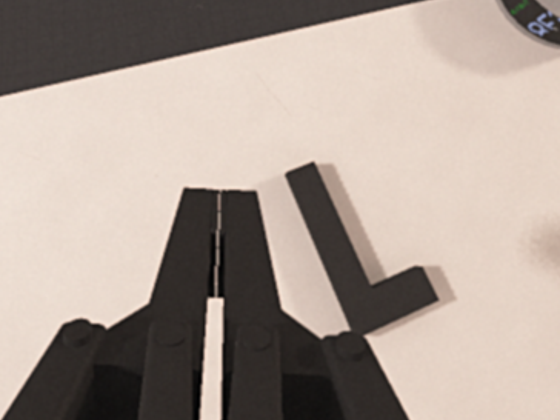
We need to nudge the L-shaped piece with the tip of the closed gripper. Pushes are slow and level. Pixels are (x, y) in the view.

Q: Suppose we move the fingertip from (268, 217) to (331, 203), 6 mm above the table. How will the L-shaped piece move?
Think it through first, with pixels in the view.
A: In the view, it goes mostly right.
The center of mass is at (349, 256).
The push's line passes above the center of mass.
Pushing right, above the center of mass, turns it clockwise.
Answer: It slides, and turns clockwise by about 30° (seen from above).
